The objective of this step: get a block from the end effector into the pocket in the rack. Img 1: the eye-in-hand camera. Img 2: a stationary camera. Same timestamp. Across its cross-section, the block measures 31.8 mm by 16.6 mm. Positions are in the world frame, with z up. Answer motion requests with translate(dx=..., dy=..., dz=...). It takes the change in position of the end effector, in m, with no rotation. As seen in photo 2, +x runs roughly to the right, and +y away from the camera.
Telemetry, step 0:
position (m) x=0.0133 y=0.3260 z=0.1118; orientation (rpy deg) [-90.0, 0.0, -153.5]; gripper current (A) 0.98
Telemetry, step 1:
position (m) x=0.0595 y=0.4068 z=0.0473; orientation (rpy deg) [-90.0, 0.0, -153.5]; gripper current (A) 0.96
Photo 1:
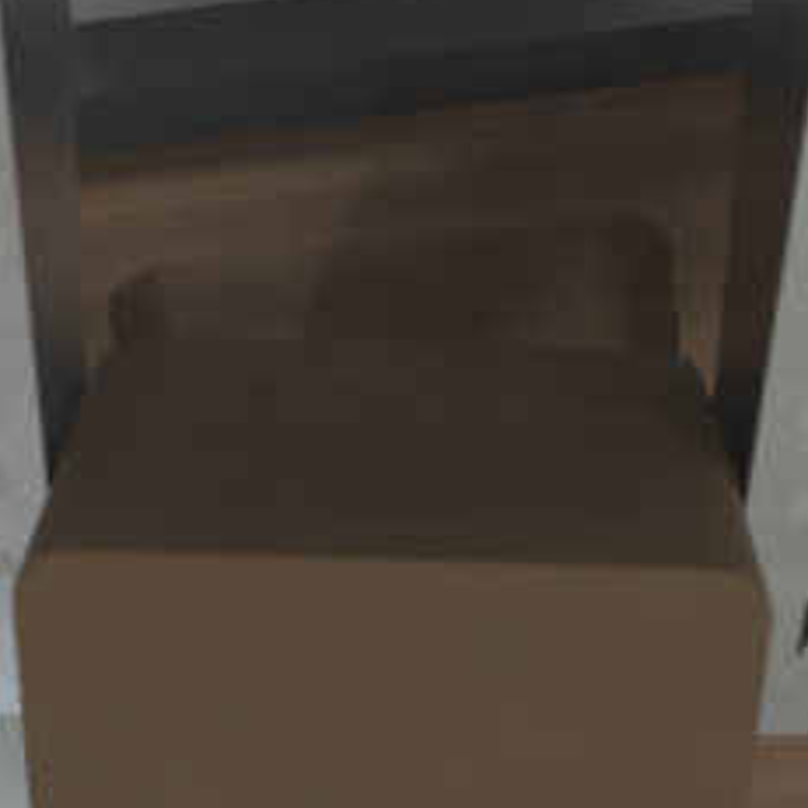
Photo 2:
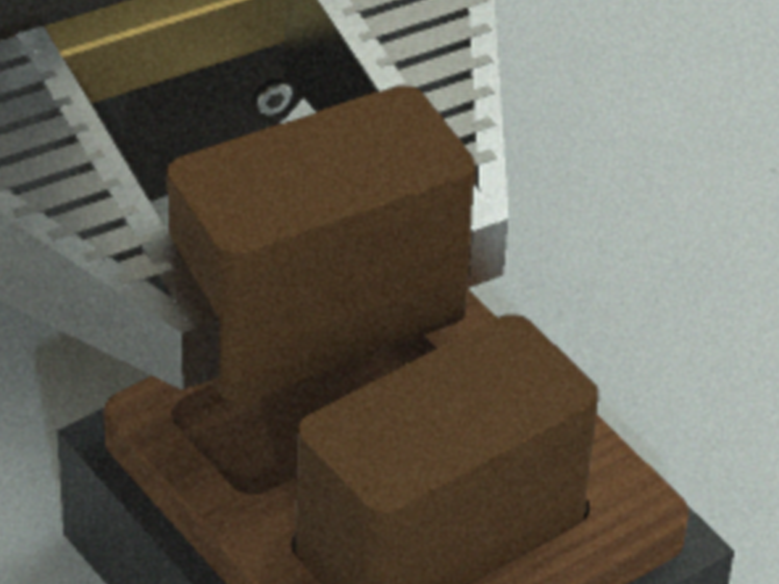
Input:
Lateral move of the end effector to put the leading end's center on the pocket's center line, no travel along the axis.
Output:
translate(dx=0.0001, dy=0.0000, dz=0.0000)
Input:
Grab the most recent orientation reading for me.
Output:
[-90.0, 0.0, -153.5]
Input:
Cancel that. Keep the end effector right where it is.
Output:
translate(dx=0.0000, dy=0.0000, dz=0.0000)
